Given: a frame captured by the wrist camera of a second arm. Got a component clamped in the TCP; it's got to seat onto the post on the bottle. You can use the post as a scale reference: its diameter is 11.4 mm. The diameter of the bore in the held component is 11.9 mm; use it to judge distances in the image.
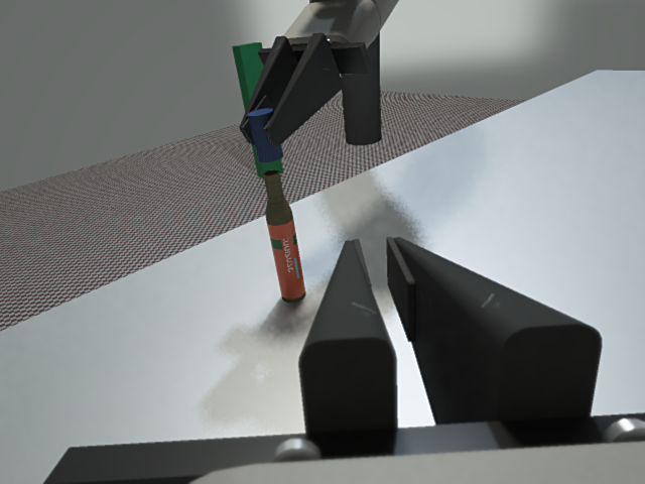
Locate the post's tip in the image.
x=271, y=172
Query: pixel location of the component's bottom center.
x=271, y=157
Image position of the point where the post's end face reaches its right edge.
x=279, y=171
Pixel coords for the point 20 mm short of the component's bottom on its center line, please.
x=264, y=128
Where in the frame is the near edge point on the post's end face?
x=271, y=175
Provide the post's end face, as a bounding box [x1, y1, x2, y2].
[263, 169, 279, 175]
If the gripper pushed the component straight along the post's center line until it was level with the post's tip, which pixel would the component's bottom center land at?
x=273, y=172
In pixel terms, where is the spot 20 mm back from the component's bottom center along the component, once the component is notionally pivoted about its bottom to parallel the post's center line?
x=265, y=127
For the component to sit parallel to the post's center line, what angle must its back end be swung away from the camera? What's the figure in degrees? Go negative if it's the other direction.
1
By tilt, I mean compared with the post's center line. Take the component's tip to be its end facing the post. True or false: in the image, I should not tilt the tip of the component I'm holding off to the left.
False
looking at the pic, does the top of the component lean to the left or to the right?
left
